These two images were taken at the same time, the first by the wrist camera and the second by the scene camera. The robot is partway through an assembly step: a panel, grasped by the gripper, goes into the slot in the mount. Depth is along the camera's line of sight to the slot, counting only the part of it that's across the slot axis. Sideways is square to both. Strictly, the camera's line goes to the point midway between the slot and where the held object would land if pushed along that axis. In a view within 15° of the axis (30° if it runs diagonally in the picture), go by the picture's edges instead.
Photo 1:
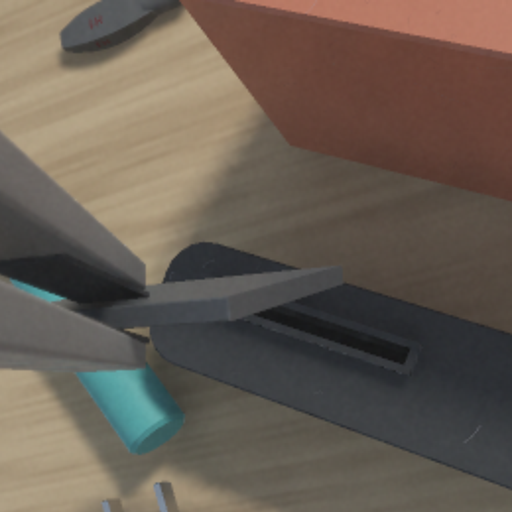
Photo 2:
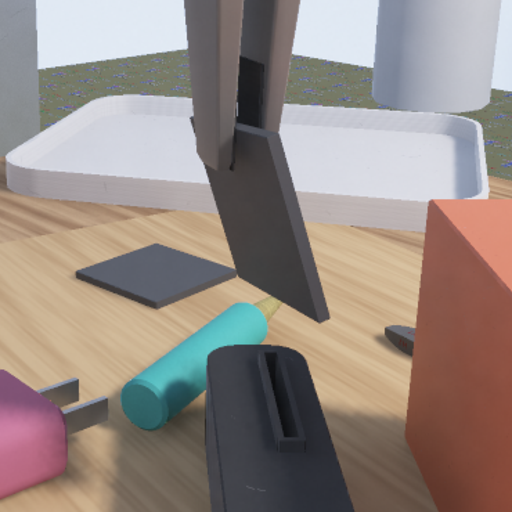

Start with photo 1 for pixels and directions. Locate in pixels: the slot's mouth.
(301, 321)
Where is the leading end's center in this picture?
(225, 285)
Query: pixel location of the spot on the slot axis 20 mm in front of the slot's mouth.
(269, 301)
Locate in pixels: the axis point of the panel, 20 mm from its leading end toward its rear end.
(166, 300)
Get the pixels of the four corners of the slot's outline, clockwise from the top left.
(207, 281), (410, 348), (404, 365), (201, 297)
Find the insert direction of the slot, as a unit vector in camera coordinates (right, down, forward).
[0.38, 0.00, 0.92]
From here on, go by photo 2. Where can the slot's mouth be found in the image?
(280, 391)
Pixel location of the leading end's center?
(281, 296)
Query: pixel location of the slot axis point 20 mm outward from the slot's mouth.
(284, 309)
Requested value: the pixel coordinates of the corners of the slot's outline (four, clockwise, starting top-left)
(263, 352), (276, 352), (299, 437), (284, 437)
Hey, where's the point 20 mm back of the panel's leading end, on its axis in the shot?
(257, 216)
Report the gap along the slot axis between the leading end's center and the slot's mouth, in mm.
20
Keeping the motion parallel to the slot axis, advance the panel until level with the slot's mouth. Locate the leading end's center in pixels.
(276, 374)
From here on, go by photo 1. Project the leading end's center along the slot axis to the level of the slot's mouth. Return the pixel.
(260, 306)
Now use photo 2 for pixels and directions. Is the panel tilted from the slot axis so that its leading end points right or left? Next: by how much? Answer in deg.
18° right
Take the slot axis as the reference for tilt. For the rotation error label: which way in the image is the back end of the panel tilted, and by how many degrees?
Left, 18°
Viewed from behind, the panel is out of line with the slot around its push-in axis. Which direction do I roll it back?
Clockwise
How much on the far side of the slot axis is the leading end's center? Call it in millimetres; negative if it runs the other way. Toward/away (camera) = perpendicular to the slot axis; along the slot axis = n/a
8
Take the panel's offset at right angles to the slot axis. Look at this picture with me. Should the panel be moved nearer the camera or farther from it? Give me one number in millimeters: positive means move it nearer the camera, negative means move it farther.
+8 mm
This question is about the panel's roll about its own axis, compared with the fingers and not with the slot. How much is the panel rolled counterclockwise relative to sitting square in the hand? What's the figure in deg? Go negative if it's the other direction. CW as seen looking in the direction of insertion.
-1
